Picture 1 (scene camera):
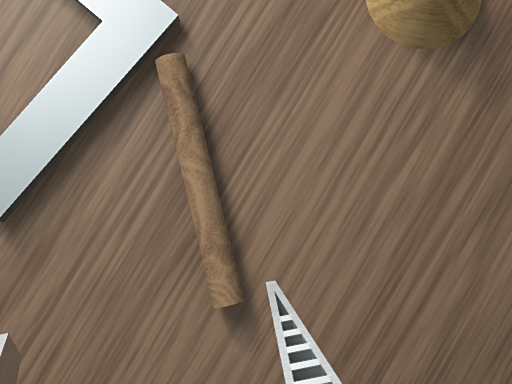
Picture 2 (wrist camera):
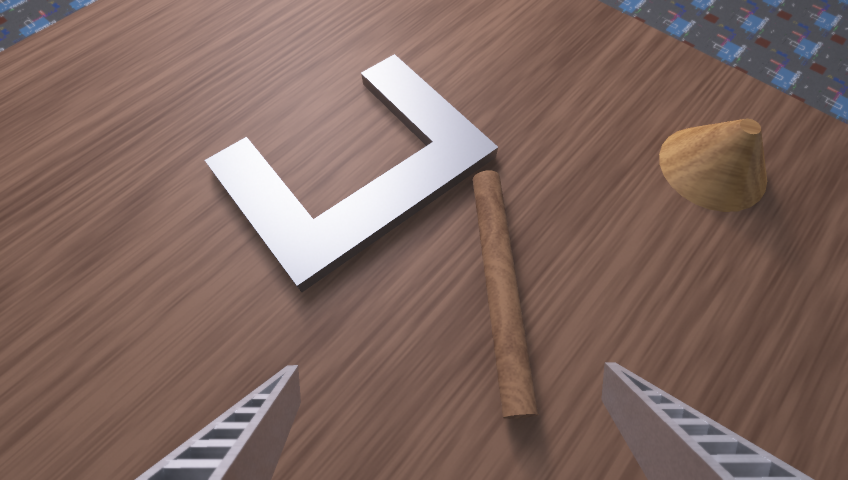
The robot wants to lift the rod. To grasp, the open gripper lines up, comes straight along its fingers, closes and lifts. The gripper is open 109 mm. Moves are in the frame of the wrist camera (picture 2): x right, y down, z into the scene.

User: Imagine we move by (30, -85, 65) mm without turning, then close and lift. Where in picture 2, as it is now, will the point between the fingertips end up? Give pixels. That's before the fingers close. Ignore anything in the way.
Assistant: (504, 173)

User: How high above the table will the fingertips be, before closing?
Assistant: 42 mm

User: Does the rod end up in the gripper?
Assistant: No.

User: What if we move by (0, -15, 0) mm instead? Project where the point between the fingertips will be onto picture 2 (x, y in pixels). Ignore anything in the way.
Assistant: (451, 341)

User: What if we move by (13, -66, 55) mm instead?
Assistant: (472, 209)
